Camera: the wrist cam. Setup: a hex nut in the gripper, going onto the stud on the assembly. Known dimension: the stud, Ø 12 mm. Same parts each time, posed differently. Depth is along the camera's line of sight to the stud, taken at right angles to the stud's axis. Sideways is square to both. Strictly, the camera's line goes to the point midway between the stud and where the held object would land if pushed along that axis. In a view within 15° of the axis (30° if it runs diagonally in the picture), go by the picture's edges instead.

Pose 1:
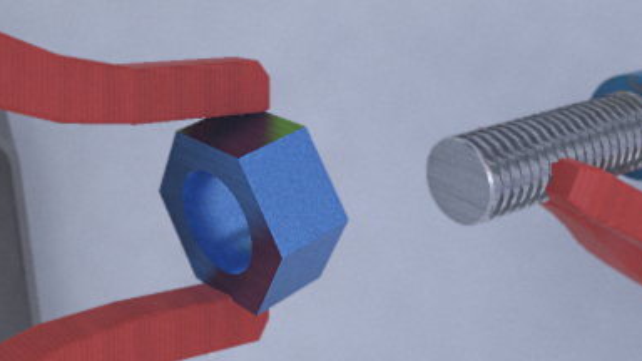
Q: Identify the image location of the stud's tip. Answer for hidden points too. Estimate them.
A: (457, 182)

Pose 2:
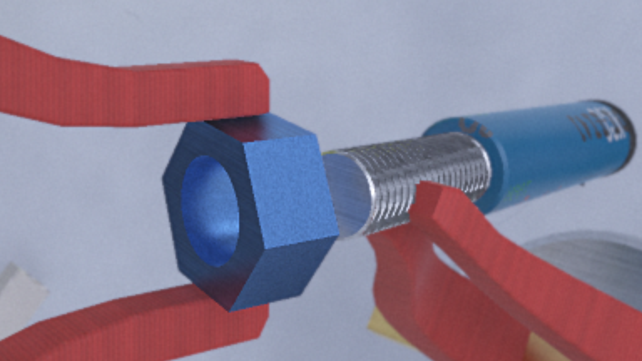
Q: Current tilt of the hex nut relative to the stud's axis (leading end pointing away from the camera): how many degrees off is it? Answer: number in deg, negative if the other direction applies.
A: -20
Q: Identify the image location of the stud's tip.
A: (334, 195)

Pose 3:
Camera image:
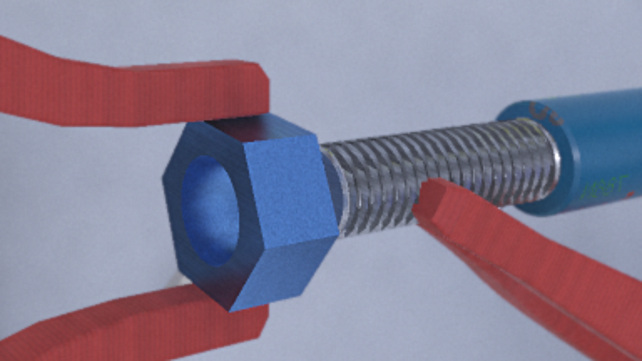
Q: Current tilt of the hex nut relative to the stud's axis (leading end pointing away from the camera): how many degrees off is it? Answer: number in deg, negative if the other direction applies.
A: 0
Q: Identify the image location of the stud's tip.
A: (314, 193)

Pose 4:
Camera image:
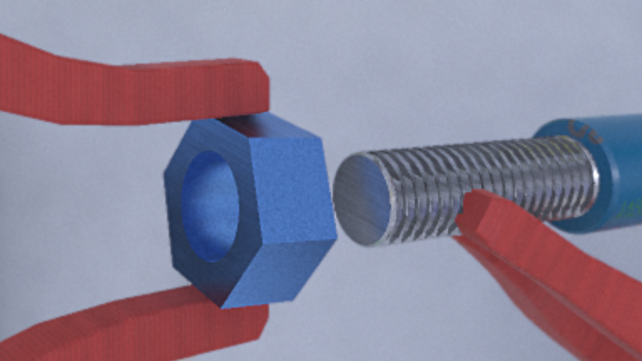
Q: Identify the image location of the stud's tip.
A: (360, 199)

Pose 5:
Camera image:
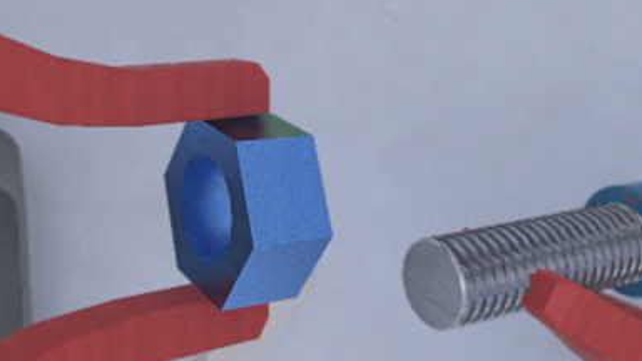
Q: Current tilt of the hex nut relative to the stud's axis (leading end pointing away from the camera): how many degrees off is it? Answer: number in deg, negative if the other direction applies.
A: -2
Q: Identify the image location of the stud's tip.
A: (430, 284)
